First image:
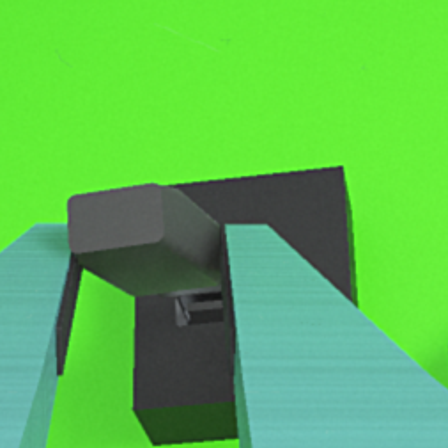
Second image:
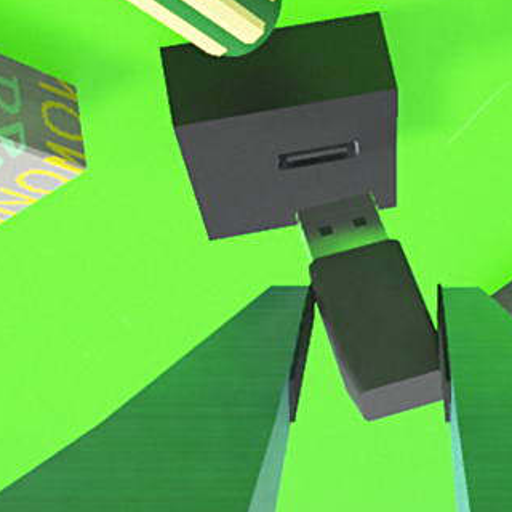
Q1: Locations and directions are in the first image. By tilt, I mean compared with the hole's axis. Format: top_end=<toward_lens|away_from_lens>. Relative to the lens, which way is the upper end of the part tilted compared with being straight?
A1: top_end=toward_lens
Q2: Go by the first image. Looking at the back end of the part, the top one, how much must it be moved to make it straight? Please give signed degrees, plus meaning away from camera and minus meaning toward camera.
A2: +15°
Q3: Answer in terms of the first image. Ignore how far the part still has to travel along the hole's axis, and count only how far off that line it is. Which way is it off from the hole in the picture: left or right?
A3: Left
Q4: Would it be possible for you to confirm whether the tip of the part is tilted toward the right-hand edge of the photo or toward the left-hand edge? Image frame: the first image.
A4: It is tilted toward the right-hand edge.
